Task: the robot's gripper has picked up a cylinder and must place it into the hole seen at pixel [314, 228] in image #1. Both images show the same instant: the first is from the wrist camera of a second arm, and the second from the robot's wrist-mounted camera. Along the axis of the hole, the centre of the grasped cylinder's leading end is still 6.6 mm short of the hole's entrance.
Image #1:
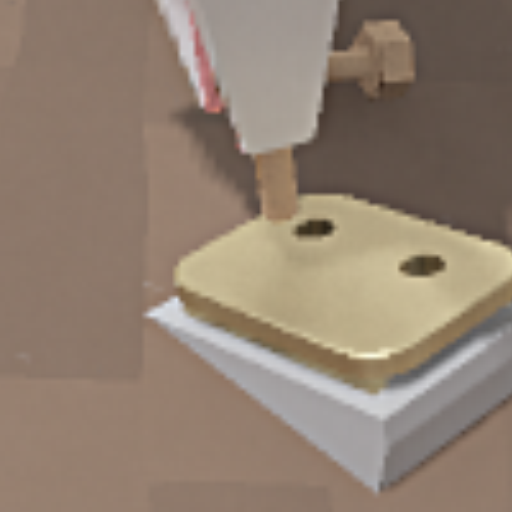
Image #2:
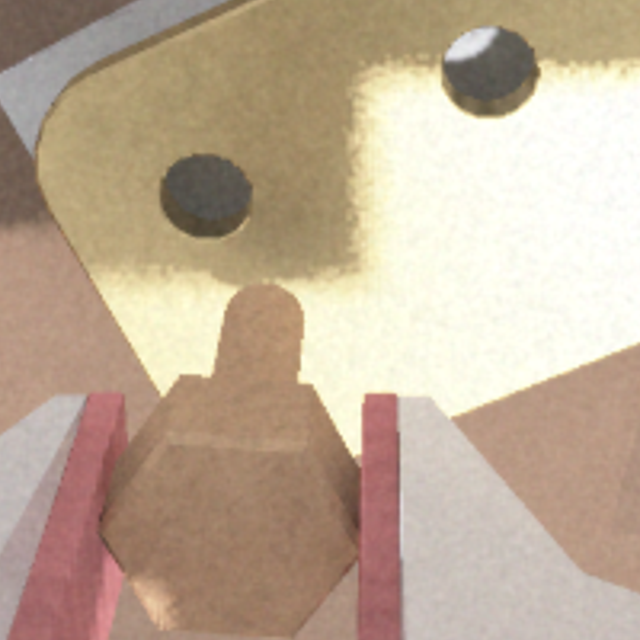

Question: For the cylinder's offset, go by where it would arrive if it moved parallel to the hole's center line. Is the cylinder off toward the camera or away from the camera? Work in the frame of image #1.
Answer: toward the camera
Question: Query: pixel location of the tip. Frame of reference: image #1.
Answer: (281, 214)
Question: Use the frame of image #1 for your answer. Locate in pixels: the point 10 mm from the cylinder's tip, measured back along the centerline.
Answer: (273, 159)
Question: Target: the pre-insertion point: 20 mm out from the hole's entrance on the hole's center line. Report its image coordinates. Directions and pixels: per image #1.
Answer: (300, 120)
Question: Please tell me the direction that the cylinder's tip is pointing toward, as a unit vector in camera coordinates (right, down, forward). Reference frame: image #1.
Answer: [0.17, 0.88, 0.45]
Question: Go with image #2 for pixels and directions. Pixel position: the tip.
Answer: (264, 316)
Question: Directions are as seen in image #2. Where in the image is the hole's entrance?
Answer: (205, 198)
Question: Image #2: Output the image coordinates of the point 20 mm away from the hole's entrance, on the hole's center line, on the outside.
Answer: (171, 315)
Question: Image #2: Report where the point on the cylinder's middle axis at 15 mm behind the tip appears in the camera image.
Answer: (249, 418)
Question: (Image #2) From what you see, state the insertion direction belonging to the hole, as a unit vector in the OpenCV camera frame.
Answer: [0.01, -0.39, 0.92]
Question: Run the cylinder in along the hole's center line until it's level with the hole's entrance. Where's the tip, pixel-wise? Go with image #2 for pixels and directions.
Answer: (271, 278)
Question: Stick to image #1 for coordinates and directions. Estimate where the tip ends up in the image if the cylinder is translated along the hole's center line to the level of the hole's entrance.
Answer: (285, 250)
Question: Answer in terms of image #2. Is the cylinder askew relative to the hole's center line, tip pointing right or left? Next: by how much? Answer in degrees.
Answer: Left, 1°
